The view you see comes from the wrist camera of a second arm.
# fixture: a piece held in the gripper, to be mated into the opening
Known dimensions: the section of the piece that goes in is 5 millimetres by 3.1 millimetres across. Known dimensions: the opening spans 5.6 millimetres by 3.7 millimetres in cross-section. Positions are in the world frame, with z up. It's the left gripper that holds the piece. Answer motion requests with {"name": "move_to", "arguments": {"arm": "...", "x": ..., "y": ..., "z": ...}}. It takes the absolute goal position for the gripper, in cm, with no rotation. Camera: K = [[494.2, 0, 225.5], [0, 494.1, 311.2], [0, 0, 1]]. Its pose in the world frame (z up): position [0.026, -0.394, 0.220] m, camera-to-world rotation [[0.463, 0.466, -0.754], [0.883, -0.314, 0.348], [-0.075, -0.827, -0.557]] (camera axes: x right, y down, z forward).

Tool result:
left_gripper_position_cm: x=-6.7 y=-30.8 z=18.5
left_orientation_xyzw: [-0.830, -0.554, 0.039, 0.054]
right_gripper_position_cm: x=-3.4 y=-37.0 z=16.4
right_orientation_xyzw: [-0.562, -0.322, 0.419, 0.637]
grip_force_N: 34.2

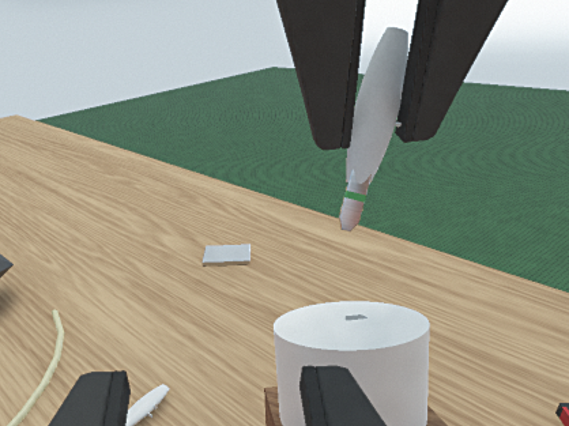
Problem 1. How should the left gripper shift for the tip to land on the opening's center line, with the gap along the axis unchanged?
{"name": "move_to", "arguments": {"arm": "left", "x": -6.6, "y": -30.6, "z": 18.5}}

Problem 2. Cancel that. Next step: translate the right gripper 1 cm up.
{"name": "move_to", "arguments": {"arm": "right", "x": -3.4, "y": -37.0, "z": 17.4}}
